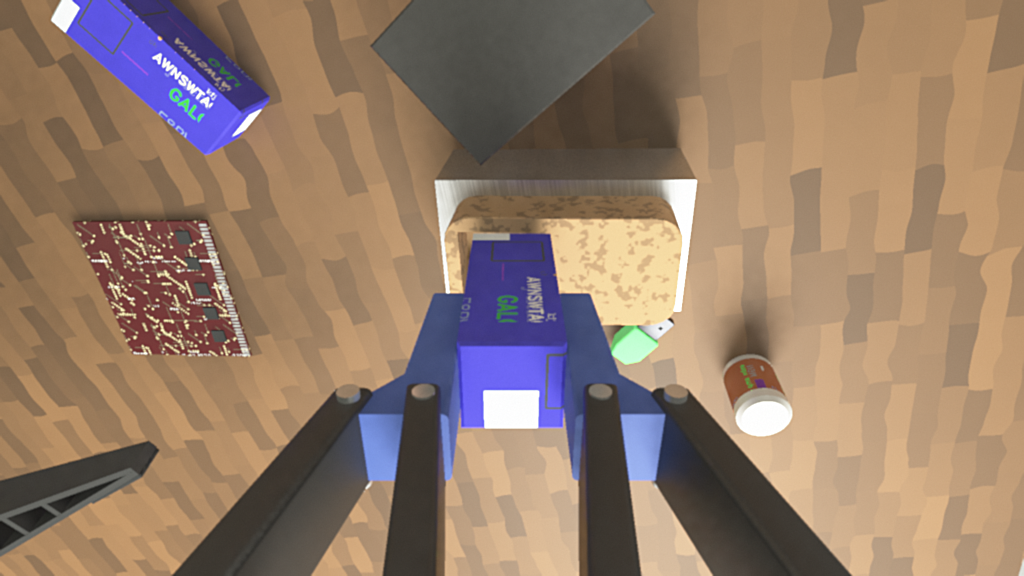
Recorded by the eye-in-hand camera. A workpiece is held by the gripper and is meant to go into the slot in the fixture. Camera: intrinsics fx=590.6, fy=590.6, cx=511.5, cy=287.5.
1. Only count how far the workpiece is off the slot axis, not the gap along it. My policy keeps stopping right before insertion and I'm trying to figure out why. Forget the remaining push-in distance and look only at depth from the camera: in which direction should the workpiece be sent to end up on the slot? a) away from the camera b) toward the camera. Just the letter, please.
a

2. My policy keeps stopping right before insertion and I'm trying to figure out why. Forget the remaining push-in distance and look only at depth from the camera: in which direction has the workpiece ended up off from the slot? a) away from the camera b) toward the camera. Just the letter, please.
b

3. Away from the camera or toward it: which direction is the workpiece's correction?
Away from the camera.

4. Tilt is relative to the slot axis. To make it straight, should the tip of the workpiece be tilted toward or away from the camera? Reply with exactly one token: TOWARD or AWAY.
TOWARD

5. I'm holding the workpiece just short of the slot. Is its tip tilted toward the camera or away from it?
Away from the camera.

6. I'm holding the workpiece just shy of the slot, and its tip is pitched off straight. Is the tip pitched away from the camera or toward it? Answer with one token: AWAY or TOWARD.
AWAY

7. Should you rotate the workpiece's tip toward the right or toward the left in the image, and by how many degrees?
Toward the right, 5°

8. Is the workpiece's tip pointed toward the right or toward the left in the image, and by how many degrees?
Toward the left, 5°

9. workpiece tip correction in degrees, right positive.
5

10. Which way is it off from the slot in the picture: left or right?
Right

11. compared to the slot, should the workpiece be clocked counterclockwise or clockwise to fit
counterclockwise

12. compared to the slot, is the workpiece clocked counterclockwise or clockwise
clockwise

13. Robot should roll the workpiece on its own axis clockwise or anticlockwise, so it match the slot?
anticlockwise
